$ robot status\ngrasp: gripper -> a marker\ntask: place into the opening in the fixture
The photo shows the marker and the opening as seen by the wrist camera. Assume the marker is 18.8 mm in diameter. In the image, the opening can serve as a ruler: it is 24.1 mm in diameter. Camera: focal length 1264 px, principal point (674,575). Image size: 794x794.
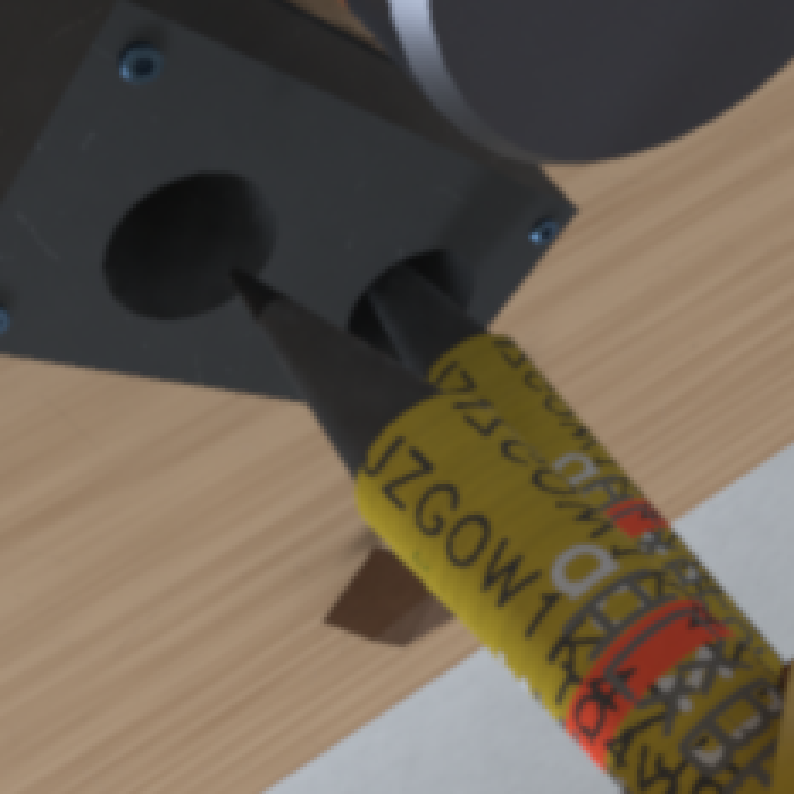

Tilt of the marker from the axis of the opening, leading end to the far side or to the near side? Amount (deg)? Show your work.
Leading end at (235,274)
50 mm back along its center line: (479,514)
If it were straight, that would be at (453,562)
The difference has a component of 19.9 px to the near side
At about 4.0 px/mm, that's 19.9 / 4.0 = 5.0 mm
Its back end leans asin(5.0 / 50) = 6° that way, so its leading end points to the far side
Final answer: 6° to the far side
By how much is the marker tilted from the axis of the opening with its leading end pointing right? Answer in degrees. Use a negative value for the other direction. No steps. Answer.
-6
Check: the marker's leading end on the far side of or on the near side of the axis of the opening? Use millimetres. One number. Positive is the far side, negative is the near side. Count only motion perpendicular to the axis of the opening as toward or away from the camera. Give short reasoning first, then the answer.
Leading end at (235,274), opening at (194,249)
Gap along the axis ≈ 11.0 mm
Pushed straight in, it lands at (193,218)
Its miss has a component of 26.3 px to the near side
Scale that way ≈ 5.74 px/mm
Offset = 26.3 / 5.74 = 4.6 mm
Final answer: -4.6
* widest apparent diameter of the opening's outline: 186 px
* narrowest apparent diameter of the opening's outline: 134 px
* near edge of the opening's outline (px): (150,191)
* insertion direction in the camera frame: [-0.60, -0.73, 0.33]
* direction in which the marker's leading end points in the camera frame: [-0.67, -0.62, 0.40]
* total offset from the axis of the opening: 5.1 mm
